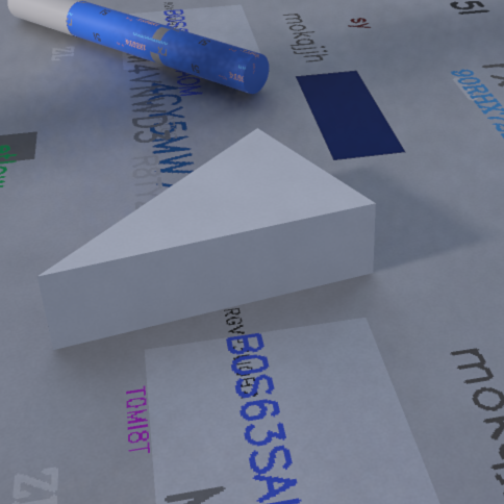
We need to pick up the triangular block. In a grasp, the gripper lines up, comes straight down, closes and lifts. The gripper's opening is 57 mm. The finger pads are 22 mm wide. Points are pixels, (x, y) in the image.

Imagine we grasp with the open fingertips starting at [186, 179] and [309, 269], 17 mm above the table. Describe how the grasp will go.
It's held firmly, and lifts cleanly.
